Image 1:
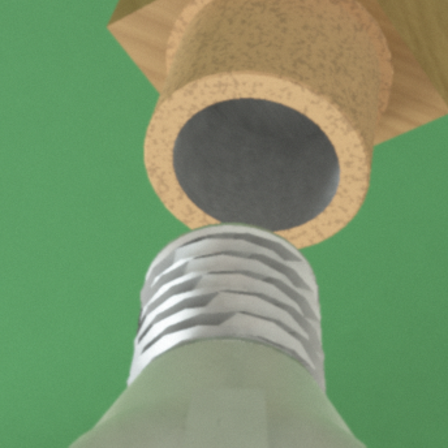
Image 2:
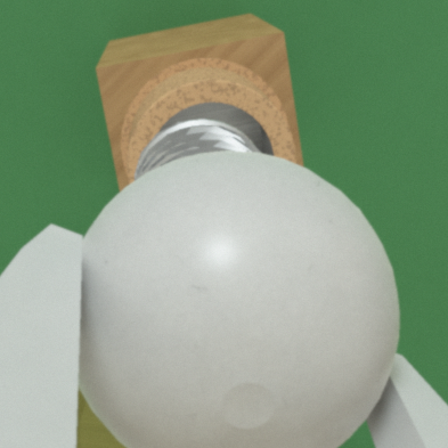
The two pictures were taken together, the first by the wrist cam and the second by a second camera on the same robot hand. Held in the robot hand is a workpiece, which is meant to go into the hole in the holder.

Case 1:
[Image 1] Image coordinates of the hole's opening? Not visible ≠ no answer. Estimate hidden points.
[255, 167]
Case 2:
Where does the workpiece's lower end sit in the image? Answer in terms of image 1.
[231, 290]
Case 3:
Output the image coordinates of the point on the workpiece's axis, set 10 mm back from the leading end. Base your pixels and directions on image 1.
[229, 336]
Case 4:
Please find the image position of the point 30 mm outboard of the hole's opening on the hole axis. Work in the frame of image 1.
[224, 300]
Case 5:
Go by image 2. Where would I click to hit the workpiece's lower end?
[199, 180]
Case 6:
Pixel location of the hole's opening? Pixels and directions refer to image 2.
[211, 165]
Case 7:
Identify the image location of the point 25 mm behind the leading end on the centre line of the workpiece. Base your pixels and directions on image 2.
[210, 232]
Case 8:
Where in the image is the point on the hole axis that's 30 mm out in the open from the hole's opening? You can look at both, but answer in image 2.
[219, 194]
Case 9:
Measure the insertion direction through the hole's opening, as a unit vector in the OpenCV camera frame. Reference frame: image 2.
[0.04, -0.27, 0.96]
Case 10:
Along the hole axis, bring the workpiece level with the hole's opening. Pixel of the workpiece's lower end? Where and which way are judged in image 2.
[194, 157]
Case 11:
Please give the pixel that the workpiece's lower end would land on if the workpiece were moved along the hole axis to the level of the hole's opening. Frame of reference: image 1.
[255, 186]
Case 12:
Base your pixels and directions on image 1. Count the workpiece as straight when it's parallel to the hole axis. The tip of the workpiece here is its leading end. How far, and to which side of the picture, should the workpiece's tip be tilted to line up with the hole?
7° to the right
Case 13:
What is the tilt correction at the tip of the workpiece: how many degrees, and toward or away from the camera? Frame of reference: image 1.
7° toward the camera
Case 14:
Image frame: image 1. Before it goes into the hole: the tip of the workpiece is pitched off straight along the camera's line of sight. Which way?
Away from the lens
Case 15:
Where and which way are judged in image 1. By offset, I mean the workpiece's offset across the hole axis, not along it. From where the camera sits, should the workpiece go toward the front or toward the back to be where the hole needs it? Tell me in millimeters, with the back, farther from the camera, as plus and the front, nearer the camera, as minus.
-3.8 mm
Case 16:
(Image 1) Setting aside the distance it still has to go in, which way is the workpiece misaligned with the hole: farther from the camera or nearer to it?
Farther
